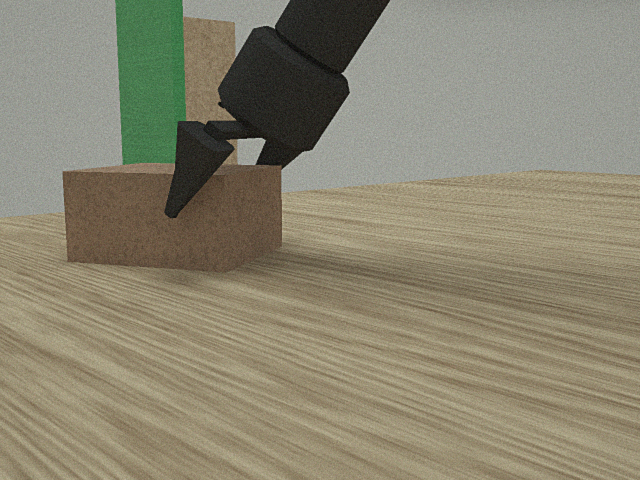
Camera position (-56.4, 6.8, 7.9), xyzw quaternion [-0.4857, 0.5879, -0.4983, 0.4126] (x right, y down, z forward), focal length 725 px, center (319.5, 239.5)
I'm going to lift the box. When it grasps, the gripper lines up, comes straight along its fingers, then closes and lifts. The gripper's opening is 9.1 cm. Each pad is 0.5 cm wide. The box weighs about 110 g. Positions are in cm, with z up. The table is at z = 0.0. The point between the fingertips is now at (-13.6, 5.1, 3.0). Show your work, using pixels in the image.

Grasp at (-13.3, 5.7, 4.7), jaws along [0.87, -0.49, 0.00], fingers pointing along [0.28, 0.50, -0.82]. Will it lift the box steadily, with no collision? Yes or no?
Open fingertips: (159, 181) and (233, 170)
Their height above the table: 4.7 cm
Way in: clear.
The fingers overlap it by 0.7 cm from their tips.
Width at the pads: 8.3 cm
Once gripped, the pads press on it head-on.
Weight: about 110 g
Center of mass: (179, 211)
The pads can hold that.
Answer: Yes
